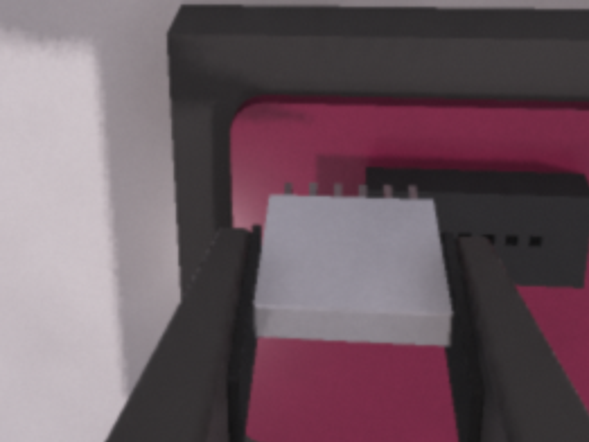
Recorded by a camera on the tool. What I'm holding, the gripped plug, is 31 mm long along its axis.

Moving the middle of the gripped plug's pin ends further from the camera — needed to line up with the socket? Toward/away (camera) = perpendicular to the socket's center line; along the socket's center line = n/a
Yes
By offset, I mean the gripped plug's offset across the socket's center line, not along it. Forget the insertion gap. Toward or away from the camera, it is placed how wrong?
Too much toward the camera
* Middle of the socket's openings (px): (475, 239)
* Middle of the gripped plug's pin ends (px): (350, 187)
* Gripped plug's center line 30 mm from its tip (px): (351, 318)
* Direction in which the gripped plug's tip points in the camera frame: [0.11, -0.37, 0.92]
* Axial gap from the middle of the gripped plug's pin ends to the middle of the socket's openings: 7 mm
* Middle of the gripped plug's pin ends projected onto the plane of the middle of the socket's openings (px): (349, 163)
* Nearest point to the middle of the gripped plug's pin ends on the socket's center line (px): (482, 266)
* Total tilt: 0 degrees
